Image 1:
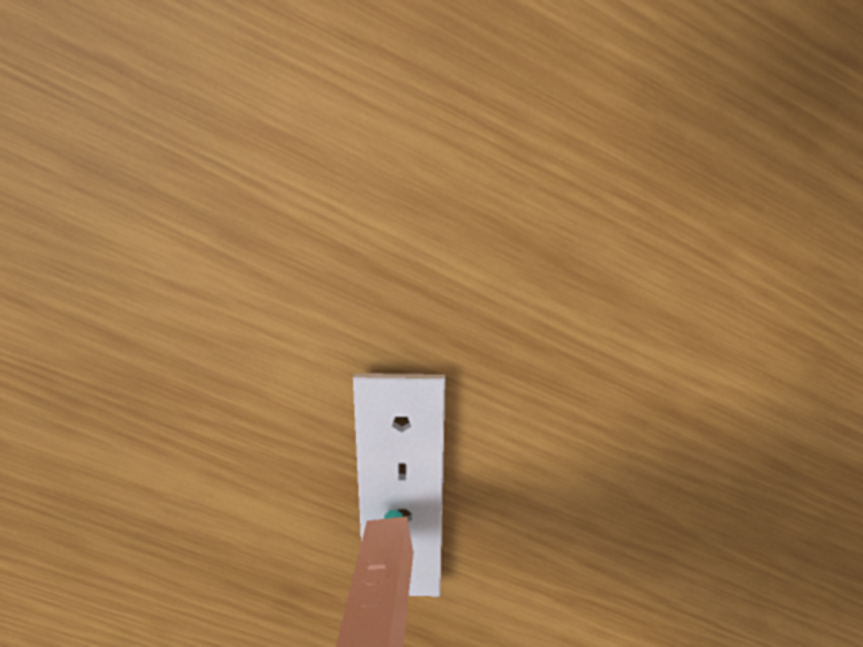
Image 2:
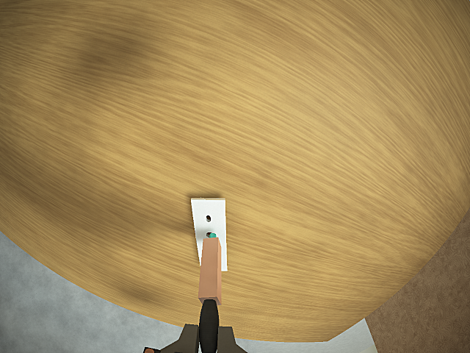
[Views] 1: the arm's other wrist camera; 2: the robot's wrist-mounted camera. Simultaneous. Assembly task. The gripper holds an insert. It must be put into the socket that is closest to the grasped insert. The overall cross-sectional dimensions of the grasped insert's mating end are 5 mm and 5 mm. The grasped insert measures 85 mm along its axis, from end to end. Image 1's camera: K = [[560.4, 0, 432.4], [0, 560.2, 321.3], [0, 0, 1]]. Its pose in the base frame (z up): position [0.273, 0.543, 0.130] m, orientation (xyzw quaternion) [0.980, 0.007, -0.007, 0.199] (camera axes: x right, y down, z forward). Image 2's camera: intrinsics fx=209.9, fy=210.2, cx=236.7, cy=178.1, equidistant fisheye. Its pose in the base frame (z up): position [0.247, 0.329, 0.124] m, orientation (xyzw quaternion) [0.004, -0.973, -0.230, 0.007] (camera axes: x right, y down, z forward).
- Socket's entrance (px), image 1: [402, 516]
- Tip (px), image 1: [393, 517]
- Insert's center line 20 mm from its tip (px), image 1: [384, 570]
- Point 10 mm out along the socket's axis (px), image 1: [400, 543]
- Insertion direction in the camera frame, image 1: [0.02, -0.39, 0.92]
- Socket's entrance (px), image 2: [209, 234]
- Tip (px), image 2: [212, 235]
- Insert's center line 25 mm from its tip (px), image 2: [211, 262]
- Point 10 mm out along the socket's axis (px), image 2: [208, 244]
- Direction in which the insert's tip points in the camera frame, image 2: [-0.05, -0.51, 0.86]
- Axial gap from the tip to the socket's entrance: 0.4 mm
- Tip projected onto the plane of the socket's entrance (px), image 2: [213, 234]
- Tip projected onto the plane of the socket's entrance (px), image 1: [394, 516]

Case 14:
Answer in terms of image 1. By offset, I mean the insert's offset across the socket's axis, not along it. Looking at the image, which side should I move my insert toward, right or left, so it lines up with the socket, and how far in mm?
Right, 2.4 mm

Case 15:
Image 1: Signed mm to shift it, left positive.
-2.4 mm

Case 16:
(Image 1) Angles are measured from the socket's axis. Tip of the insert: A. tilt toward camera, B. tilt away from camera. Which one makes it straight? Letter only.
A

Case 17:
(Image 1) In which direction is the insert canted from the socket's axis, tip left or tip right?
Right

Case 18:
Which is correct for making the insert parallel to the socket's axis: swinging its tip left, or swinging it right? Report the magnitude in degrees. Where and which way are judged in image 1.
2 degrees left

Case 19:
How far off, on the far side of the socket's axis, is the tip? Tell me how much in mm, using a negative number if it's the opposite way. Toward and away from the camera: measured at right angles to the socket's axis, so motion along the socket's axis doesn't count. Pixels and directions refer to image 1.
+0.3

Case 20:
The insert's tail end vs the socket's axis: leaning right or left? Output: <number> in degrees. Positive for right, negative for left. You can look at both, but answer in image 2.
+3

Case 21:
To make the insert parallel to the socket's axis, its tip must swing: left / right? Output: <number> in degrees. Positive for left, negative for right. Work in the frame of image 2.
-3

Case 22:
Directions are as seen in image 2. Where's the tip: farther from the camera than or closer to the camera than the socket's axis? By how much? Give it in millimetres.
0.4 mm closer
